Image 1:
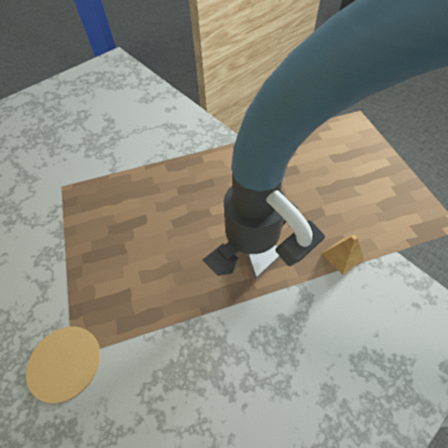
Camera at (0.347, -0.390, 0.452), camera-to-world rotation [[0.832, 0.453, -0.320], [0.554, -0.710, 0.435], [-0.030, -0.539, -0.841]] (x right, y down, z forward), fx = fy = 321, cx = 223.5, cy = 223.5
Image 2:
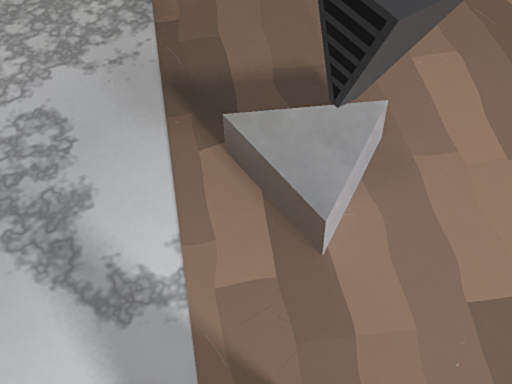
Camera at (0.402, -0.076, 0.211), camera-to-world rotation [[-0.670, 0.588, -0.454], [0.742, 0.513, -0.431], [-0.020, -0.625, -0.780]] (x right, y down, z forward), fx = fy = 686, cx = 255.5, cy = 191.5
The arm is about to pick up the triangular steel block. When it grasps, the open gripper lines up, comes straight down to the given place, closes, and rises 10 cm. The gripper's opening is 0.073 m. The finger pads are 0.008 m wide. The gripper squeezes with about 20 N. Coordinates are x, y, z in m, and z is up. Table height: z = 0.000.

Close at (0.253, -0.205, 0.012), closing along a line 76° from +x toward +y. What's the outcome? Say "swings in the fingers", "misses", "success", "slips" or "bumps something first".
bumps something first
